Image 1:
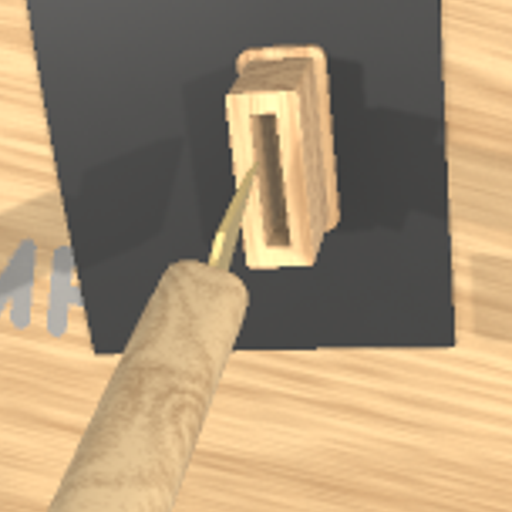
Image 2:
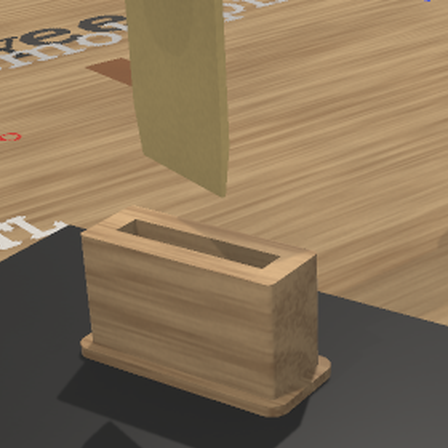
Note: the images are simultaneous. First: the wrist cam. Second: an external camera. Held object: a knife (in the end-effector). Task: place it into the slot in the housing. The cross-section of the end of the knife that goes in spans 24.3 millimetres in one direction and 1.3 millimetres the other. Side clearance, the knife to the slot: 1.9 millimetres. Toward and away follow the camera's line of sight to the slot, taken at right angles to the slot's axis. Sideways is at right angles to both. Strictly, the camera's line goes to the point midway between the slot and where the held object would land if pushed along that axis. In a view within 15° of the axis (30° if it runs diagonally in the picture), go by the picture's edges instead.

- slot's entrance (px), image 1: [270, 182]
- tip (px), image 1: [242, 213]
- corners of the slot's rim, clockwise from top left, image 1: [249, 114], [276, 113], [291, 247], [265, 248]
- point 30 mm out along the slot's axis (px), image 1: [238, 254]
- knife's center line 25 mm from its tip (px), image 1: [212, 279]
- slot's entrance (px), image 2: [196, 242]
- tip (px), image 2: [182, 174]
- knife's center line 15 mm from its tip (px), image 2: [176, 76]
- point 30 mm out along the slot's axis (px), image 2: [184, 52]
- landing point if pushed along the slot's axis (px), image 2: [187, 250]
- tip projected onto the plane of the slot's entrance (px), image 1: [255, 185]
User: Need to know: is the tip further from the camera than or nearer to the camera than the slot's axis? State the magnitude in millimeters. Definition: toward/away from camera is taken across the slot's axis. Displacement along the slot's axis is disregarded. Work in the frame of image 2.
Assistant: 2.7 mm nearer
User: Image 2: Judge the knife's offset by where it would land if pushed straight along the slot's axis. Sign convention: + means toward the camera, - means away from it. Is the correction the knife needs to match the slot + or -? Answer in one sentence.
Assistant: The correction is -.
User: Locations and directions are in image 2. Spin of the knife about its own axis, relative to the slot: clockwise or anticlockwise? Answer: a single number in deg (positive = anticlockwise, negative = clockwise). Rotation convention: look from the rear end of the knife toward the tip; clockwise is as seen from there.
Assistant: -21.3
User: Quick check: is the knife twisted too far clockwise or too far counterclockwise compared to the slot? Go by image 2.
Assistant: clockwise
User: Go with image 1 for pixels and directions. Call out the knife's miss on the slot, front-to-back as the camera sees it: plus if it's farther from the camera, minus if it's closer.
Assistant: +2.0 mm
